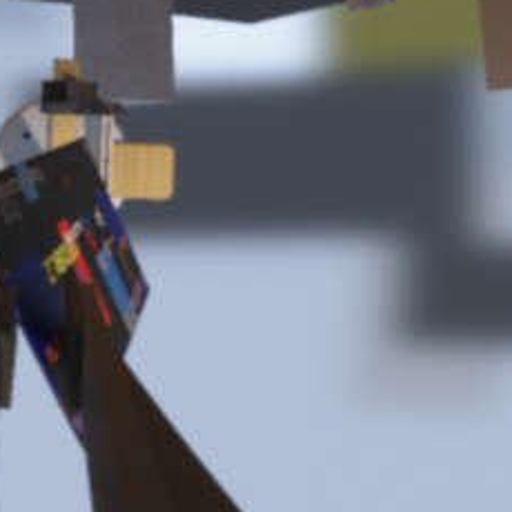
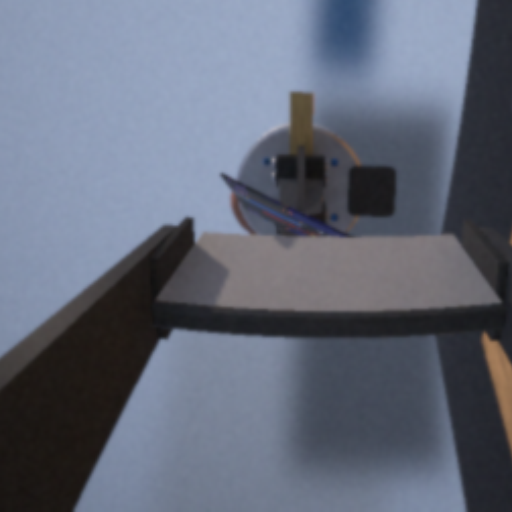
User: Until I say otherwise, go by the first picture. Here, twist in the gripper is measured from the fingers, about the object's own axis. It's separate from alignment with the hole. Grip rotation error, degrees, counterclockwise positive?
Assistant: +26°
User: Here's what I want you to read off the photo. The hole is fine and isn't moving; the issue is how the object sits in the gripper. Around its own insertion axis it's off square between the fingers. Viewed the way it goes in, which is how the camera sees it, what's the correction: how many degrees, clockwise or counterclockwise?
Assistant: 26 degrees clockwise
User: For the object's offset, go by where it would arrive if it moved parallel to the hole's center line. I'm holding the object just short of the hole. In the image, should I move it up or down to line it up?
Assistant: up
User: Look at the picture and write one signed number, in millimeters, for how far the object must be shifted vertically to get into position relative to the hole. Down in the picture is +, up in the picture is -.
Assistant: -3.0 mm
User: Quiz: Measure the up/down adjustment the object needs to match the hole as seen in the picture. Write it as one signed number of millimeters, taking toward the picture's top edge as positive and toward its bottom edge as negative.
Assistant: +3.0 mm
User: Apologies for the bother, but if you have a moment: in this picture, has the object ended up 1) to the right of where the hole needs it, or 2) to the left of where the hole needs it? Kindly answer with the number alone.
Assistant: 1
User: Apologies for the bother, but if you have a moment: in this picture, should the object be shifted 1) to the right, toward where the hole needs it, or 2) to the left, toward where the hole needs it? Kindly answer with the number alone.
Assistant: 2
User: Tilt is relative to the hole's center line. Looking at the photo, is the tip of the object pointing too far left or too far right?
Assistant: It's pointing too far right.
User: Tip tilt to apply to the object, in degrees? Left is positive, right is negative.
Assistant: +23°
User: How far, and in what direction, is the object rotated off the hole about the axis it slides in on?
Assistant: 25 degrees counterclockwise
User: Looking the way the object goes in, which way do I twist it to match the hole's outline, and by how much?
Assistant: Clockwise, 25°
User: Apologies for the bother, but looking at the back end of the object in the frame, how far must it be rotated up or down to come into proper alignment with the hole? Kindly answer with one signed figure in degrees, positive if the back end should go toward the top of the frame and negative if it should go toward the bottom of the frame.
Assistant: +4°
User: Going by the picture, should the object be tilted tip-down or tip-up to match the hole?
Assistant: tip-down
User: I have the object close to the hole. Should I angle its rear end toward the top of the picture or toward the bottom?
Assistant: Top
